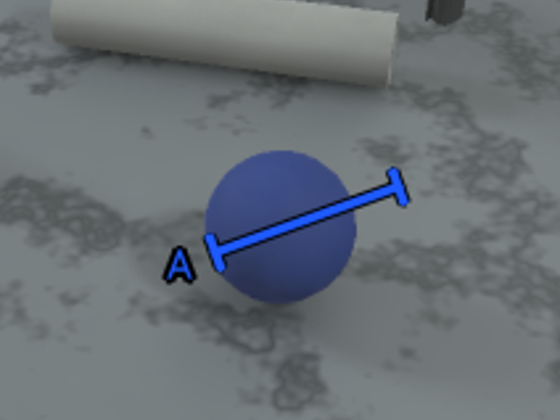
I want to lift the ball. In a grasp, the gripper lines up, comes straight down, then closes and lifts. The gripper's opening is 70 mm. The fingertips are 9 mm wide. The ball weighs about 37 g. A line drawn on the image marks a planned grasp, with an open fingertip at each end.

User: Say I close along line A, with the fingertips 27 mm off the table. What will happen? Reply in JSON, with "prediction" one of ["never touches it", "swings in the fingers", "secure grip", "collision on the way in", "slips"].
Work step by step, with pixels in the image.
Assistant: Open fingertips: [215, 252] and [398, 186]
Way in: clear.
The fingers overlap it by 22 mm from their tips.
Width at the pads: 48 mm
Once gripped, the pads press on it about 10° from head-on.
Weight: about 37 g
Center of mass: [280, 227], 3 mm horizontally from the middle of where it's gripped
The pads can hold that.
Answer: {"prediction": "secure grip"}
